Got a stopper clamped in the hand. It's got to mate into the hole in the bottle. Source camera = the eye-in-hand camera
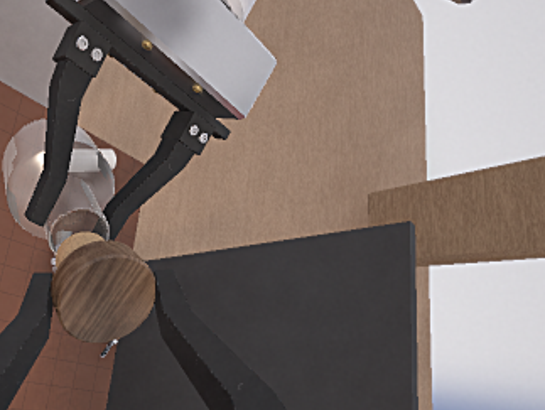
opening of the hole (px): (79, 236)
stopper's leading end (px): (82, 257)
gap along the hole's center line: 17.2 mm
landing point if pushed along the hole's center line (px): (75, 238)

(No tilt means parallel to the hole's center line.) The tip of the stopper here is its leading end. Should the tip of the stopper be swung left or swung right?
It should be swung right.

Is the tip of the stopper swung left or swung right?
It's swung left.

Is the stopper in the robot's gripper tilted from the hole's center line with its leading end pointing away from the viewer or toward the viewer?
away

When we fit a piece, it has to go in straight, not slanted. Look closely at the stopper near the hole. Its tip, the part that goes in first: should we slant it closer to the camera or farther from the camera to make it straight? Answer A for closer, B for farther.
A
